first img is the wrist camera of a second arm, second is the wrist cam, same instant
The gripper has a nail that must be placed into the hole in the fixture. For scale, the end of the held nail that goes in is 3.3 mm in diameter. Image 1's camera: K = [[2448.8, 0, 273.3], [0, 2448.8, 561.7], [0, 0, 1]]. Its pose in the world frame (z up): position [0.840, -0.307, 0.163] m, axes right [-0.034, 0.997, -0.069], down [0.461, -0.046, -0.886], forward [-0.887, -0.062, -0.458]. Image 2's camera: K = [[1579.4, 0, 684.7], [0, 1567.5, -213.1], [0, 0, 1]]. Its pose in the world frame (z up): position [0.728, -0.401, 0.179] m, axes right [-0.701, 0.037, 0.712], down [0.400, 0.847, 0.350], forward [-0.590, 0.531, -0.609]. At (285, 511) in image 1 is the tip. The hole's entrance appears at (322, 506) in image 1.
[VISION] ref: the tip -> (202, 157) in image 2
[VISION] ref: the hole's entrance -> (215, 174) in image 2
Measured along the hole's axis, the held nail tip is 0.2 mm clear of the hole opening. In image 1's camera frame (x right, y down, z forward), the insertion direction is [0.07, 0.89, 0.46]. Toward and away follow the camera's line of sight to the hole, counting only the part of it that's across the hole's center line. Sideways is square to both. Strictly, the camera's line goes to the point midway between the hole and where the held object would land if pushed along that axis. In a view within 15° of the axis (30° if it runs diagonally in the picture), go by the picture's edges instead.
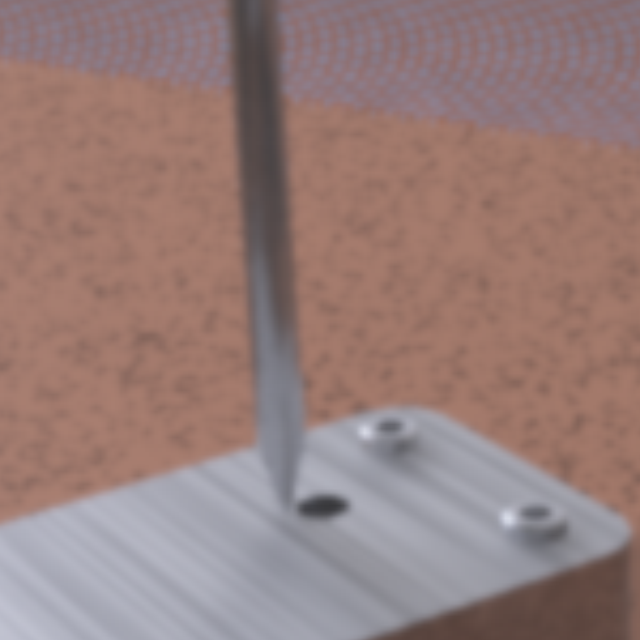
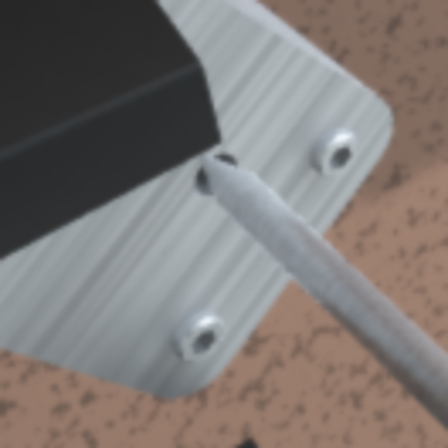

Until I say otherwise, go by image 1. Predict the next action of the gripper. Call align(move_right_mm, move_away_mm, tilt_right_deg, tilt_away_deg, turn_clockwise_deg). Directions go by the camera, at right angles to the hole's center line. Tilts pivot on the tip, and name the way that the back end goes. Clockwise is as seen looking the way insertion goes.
align(2.5, 0.6, 0, 0, 0)
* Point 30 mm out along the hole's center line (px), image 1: (293, 64)
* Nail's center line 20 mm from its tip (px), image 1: (266, 224)
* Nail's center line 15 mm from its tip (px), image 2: (316, 266)
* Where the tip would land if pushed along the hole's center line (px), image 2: (201, 156)
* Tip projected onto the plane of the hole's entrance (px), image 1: (285, 513)
